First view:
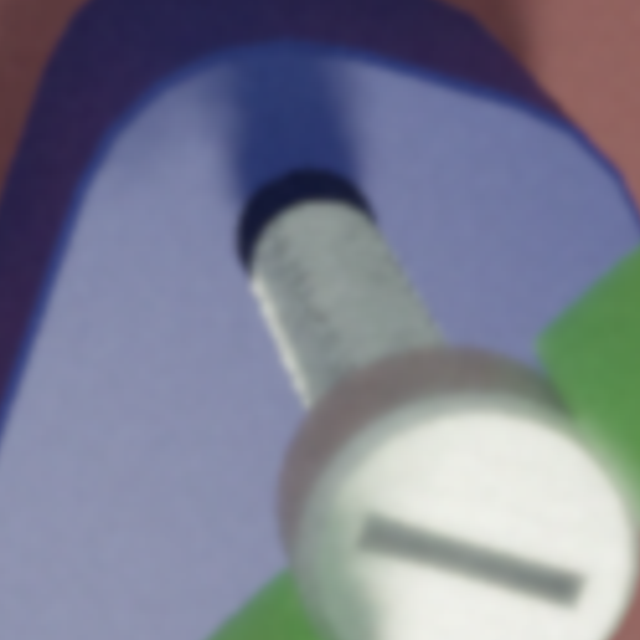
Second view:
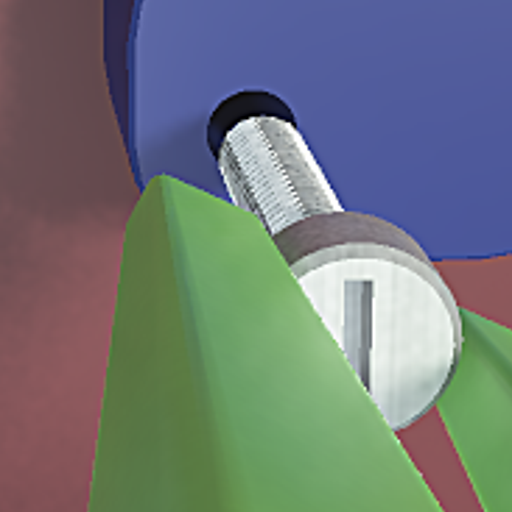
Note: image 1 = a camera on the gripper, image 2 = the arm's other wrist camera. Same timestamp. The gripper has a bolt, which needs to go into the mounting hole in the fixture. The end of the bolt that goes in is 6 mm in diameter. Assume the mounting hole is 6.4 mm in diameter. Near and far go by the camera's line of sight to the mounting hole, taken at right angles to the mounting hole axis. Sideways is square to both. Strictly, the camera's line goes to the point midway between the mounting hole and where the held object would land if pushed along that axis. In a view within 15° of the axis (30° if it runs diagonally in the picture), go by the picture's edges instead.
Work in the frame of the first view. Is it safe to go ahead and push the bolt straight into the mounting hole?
Yes. It's lined up and straight, so guide it straight in.

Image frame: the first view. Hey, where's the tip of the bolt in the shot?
(320, 264)

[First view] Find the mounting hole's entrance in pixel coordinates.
(306, 236)

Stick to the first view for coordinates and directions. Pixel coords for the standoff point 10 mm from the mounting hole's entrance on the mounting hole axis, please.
(345, 311)

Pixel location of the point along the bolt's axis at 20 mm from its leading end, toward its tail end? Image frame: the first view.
(410, 440)

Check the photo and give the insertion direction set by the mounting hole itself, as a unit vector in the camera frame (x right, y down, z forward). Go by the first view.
[0.00, -0.22, 0.97]

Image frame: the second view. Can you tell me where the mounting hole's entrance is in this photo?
(251, 132)

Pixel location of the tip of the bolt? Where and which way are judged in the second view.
(260, 154)

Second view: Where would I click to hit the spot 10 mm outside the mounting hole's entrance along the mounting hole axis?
(276, 181)

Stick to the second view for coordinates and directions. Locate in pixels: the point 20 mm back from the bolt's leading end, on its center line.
(318, 269)

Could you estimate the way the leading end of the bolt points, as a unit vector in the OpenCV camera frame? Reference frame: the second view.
[0.00, -0.23, 0.97]

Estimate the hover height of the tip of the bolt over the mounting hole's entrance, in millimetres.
4.3

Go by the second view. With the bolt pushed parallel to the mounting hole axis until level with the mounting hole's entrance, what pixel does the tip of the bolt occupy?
(250, 134)

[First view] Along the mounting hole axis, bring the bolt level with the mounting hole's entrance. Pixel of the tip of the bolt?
(303, 233)
